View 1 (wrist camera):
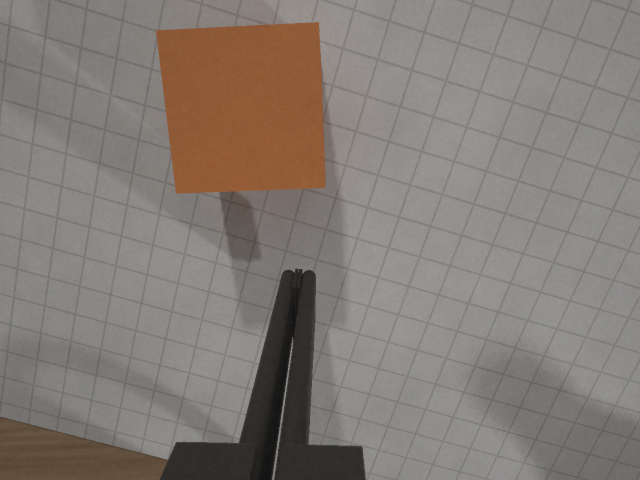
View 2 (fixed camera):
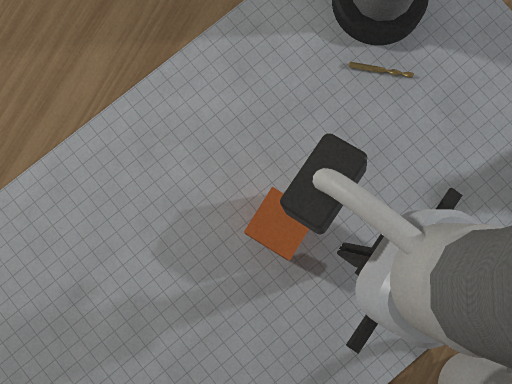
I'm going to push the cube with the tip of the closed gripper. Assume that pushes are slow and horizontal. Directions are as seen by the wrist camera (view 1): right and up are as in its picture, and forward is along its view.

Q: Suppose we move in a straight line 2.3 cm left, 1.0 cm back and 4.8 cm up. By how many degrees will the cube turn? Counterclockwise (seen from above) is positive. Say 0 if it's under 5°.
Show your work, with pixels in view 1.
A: The push goes from (299, 294) to (236, 169).
In view 1, it goes mostly up.
The center of mass is at (257, 119).
The push's line passes left of the center of mass.
Pushing up, left of the center of mass, turns it clockwise.
Answer: -17
